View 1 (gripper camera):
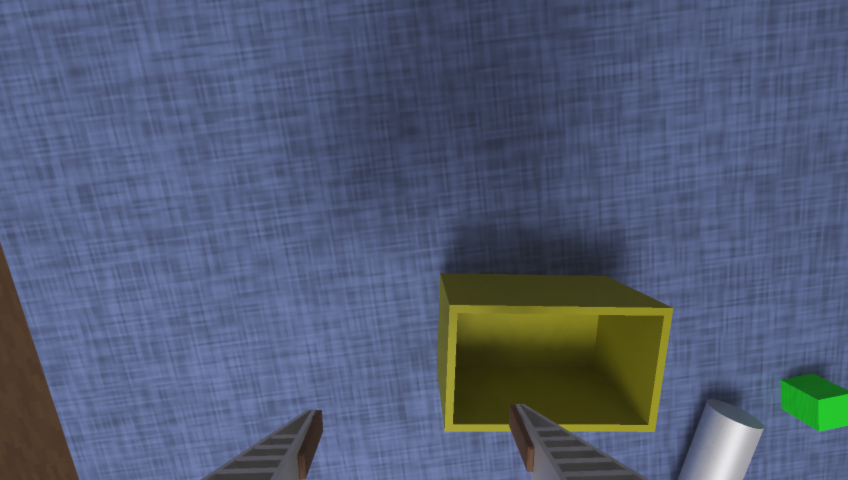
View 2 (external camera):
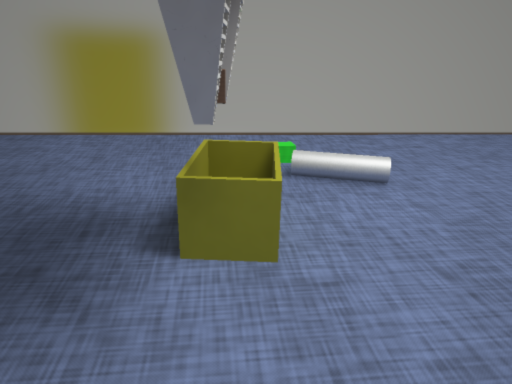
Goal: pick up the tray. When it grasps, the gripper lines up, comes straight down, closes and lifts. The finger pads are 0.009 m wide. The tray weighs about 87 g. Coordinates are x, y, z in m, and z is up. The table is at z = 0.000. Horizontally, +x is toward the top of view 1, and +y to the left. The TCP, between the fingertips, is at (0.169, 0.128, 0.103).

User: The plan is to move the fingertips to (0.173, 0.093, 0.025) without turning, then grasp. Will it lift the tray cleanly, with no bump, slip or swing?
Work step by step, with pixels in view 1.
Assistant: Open fingertips: (418, 321) and (532, 319)
Their height above the table: 0.025 m
Way in: clear.
The fingers overlap it by 0.033 m from their tips.
Width at the pads: 0.003 m
Once gripped, the pads press on it head-on.
Weight: about 87 g
Center of mass: (532, 339), 0.054 m horizontally from the middle of where it's gripped
The pads can hold that.
Answer: Yes

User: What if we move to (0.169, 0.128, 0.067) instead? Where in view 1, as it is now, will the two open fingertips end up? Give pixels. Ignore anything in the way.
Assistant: (343, 367) and (488, 363)

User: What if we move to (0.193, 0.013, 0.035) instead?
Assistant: (563, 292) and (682, 290)
